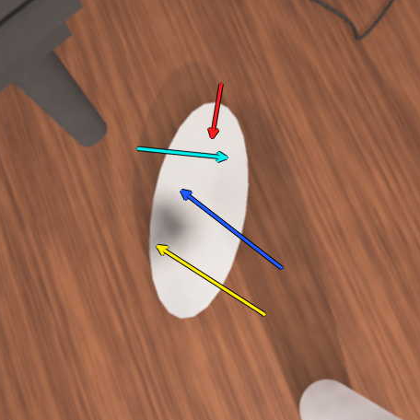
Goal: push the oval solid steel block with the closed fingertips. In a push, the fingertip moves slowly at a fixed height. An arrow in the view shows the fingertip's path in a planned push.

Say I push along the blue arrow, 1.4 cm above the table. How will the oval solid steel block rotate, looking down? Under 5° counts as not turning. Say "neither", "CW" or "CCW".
neither
